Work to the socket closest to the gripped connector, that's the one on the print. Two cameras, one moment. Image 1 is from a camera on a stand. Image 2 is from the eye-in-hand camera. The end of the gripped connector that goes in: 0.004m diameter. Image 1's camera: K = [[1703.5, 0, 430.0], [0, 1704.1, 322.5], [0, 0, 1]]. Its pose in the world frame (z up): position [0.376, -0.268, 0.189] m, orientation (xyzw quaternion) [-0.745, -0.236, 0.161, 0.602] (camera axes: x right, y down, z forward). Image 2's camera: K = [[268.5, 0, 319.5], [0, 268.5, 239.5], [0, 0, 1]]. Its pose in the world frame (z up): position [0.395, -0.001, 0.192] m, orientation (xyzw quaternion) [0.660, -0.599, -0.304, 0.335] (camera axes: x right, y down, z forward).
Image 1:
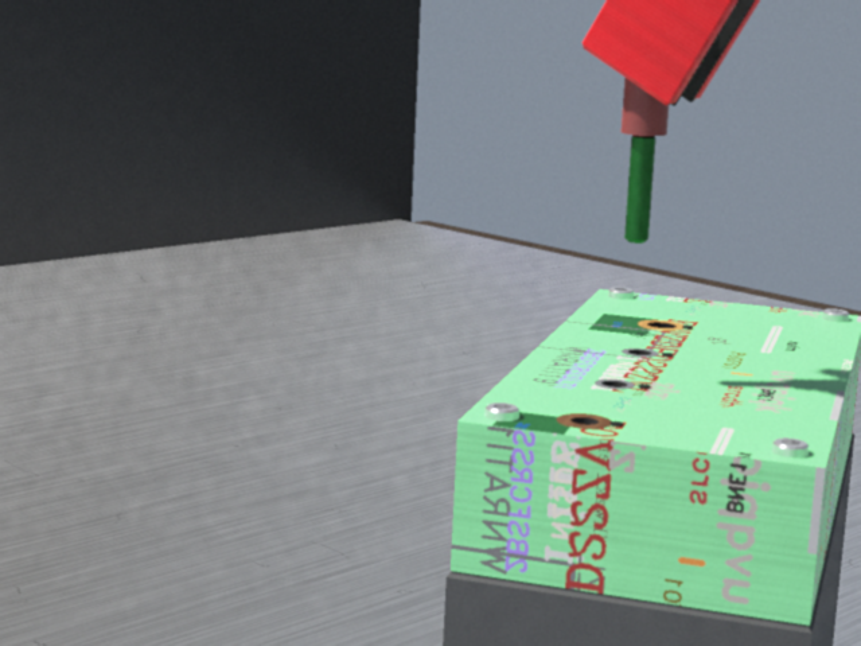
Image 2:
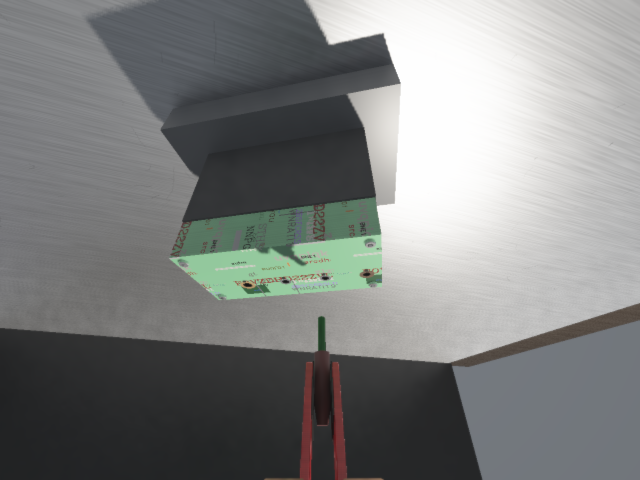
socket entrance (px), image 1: x=614, y=384
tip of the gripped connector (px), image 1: x=636, y=241
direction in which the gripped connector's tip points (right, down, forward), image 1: [-0.04, 0.97, 0.23]
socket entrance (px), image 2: x=325, y=278
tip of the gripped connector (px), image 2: x=321, y=317
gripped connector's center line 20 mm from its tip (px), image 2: x=321, y=356
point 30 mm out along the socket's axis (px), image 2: x=326, y=328
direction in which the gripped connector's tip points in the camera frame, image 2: [-0.01, -0.81, 0.59]
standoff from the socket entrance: 24.1 mm
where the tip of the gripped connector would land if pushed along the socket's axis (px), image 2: x=321, y=277
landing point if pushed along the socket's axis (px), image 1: x=626, y=382
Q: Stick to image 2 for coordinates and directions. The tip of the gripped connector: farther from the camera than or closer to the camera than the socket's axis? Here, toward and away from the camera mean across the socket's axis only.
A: closer
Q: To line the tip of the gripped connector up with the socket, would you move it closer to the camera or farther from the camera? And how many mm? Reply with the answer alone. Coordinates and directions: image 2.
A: 1.2 mm farther
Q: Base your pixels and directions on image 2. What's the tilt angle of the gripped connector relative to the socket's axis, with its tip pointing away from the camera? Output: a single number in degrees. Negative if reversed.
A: 0
